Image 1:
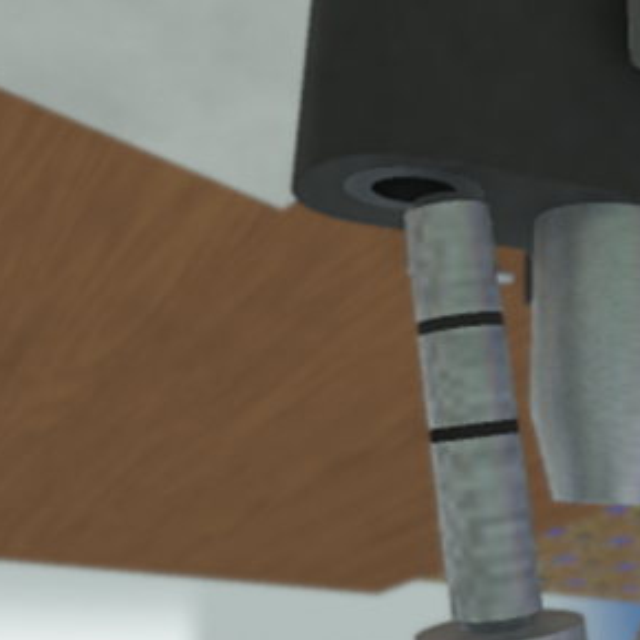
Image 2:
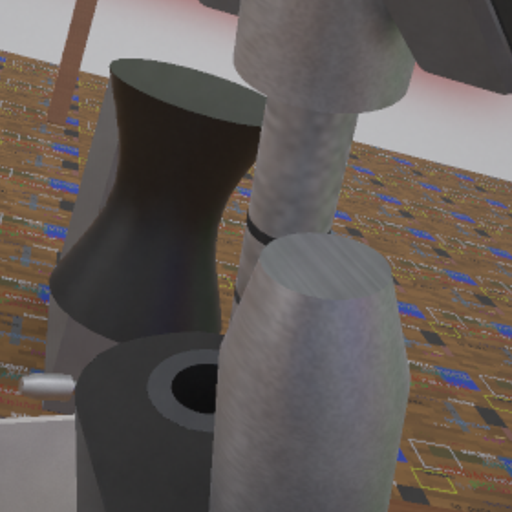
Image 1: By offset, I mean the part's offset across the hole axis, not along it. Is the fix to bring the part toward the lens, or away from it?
Away from the lens, 3.3 mm.

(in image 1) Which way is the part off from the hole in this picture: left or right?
right

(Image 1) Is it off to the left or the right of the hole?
right

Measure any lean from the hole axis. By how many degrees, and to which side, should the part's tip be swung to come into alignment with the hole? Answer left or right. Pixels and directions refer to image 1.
10.2 degrees, right

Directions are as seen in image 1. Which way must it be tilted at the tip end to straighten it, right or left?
right

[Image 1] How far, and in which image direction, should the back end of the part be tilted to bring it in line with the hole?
10.2° to the left

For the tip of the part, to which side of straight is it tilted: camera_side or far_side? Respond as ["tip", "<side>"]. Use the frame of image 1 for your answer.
["tip", "camera_side"]
